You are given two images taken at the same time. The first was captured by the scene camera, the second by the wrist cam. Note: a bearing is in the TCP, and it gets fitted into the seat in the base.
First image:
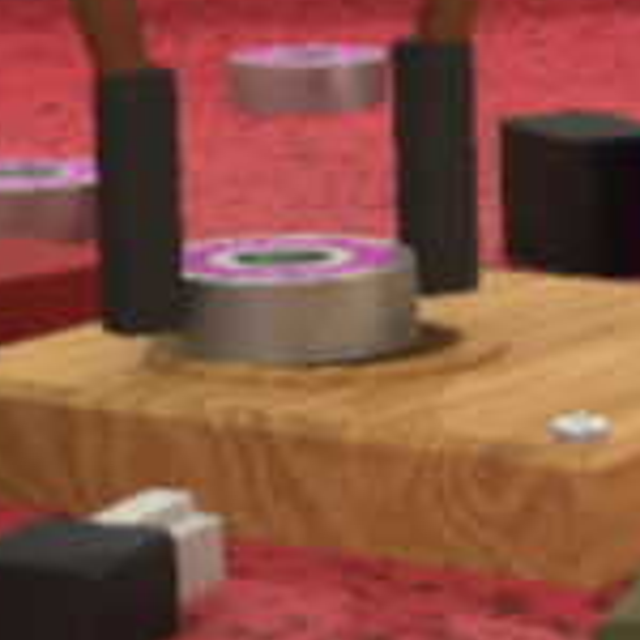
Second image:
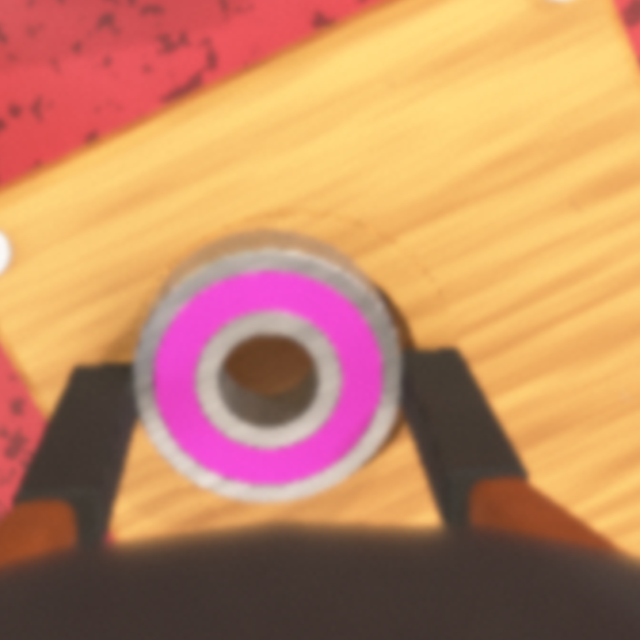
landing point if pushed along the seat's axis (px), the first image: [284, 339]
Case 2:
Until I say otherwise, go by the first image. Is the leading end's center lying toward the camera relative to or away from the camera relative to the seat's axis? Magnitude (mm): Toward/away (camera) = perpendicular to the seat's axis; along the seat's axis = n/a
away, 1.6 mm
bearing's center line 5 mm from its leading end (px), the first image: [282, 297]
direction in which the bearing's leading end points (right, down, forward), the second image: [-0.04, -0.21, 0.98]
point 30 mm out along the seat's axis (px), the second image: [308, 498]
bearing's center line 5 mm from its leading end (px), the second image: [267, 365]
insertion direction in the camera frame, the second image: [-0.04, -0.21, 0.98]
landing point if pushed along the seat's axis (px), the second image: [267, 349]
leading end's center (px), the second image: [267, 349]
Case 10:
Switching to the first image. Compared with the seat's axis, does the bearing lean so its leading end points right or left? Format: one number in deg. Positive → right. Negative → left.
0.0
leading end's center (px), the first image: [284, 338]
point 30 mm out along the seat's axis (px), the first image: [318, 92]
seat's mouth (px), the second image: [295, 375]
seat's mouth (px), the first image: [325, 341]
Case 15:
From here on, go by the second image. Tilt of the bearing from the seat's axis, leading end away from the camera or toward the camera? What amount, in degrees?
0.0°
